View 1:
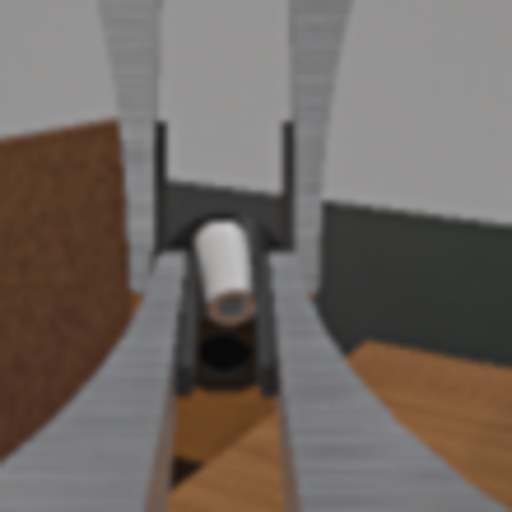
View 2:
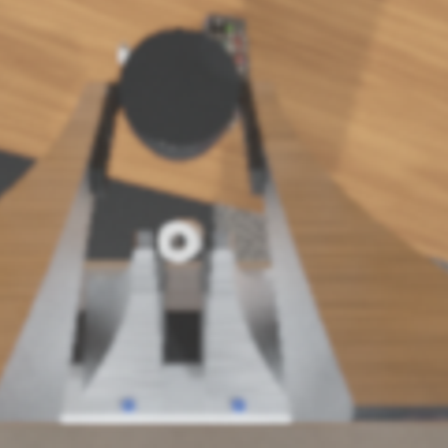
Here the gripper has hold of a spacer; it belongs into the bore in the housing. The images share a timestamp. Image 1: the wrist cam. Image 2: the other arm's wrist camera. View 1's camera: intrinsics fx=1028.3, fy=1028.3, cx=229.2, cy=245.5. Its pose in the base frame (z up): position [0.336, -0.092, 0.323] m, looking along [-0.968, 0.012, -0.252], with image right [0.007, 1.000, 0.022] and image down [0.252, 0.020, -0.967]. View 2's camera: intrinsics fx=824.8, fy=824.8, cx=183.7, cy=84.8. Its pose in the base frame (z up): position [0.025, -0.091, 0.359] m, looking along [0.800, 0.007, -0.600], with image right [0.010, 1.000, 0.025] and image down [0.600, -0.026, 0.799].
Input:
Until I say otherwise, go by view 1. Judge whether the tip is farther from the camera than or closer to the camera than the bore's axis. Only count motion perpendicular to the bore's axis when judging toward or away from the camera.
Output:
Closer
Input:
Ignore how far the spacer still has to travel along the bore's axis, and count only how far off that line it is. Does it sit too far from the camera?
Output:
No.
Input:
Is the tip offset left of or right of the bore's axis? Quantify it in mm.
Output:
Left, 0.8 mm
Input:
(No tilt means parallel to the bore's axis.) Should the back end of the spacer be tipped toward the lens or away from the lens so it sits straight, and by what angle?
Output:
Toward the lens, 8°
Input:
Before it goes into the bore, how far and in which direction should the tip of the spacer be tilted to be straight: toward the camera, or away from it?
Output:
8° away from the camera
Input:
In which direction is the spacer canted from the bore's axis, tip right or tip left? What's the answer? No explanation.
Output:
Left
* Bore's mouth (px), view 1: (223, 356)
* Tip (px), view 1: (220, 240)
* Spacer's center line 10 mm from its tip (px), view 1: (228, 286)
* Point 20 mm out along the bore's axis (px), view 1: (222, 443)
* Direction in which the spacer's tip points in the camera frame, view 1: [-0.13, -0.70, 0.70]
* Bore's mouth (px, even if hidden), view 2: (179, 117)
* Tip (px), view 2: (177, 241)
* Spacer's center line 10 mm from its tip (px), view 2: (184, 238)
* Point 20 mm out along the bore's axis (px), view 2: (180, 135)
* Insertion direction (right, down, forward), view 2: [0.00, -0.25, -0.97]
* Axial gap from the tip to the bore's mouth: 1.1 mm
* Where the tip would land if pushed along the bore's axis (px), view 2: (177, 241)
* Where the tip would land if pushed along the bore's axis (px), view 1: (220, 236)
